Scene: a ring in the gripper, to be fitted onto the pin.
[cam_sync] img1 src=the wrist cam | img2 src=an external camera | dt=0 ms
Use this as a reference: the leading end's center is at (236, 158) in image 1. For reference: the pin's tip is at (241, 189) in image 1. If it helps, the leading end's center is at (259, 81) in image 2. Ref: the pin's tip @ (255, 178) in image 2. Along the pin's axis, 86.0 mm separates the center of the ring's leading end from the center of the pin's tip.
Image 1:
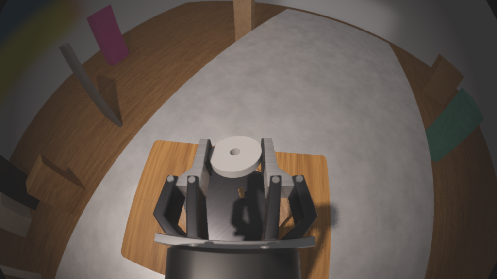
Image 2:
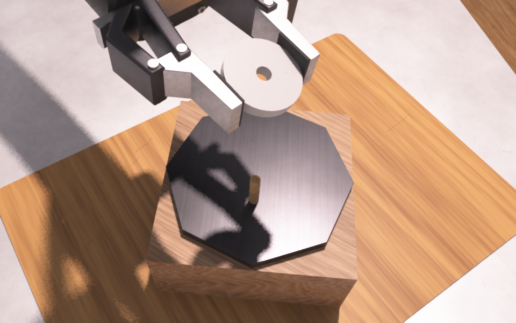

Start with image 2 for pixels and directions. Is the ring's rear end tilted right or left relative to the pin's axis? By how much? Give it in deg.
17° right

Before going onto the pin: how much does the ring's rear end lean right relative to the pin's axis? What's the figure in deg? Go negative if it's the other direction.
17

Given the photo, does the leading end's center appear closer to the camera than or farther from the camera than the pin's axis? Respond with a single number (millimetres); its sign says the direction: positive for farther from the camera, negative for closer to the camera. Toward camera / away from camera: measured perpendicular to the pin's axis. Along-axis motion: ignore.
1

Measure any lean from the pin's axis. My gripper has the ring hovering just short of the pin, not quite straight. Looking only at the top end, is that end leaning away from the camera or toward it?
Toward the camera.
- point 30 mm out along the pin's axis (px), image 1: (239, 181)
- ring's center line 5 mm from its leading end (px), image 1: (235, 153)
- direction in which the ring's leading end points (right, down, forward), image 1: [0.11, 0.78, 0.62]
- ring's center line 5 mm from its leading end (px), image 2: (262, 75)
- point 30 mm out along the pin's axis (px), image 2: (257, 150)
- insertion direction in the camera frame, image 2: [-0.03, 0.55, 0.83]
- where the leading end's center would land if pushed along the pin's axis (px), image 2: (253, 177)
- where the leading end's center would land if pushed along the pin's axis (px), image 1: (241, 191)

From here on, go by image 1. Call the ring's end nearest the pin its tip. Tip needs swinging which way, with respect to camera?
Away from the camera.

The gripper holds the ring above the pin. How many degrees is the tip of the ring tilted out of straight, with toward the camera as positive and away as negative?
+19°
